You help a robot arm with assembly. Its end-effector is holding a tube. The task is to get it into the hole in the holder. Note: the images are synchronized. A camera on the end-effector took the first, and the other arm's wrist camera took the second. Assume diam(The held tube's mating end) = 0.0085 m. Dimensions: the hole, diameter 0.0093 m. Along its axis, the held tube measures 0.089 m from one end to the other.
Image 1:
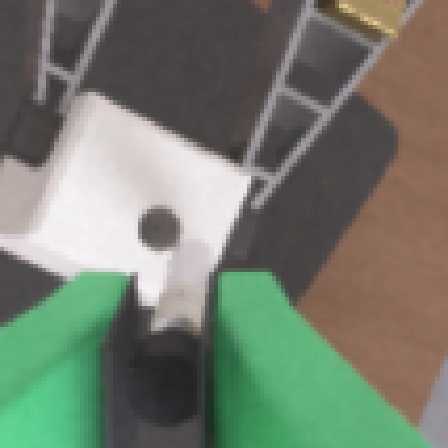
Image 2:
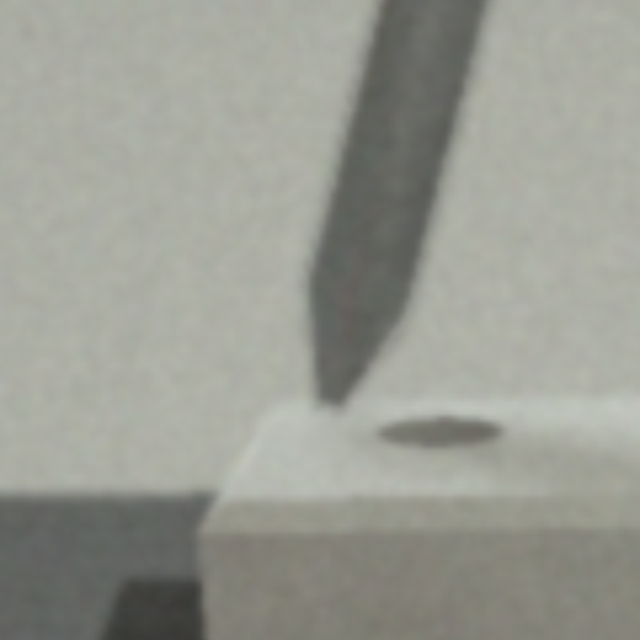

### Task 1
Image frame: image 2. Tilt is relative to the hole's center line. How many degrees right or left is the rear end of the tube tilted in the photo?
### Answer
17° right.

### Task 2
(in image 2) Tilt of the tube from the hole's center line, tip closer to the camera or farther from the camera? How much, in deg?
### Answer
Closer, 19°

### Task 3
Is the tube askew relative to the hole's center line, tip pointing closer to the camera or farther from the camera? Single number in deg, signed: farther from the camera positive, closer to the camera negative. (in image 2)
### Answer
-19

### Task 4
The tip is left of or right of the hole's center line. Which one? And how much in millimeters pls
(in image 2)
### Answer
Left, 8.1 mm

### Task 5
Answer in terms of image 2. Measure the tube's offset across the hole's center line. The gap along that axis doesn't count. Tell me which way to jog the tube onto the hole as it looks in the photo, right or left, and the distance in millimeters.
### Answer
Right, 8.1 millimeters
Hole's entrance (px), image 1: [159, 229]
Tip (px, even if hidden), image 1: [195, 251]
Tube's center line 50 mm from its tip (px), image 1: [181, 316]
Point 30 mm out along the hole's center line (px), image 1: [214, 230]
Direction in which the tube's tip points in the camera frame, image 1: [0.00, 0.00, 1.00]
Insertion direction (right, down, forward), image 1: [-0.39, 0.17, 0.90]
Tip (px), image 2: [327, 412]
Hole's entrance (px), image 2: [440, 431]
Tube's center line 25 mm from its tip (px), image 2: [414, 76]
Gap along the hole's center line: 1.2 mm
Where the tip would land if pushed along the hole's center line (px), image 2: [327, 429]
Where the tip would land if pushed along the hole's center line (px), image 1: [193, 251]

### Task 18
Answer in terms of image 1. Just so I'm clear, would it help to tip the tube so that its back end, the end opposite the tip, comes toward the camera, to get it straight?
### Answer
No

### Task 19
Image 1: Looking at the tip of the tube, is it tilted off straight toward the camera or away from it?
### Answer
Away
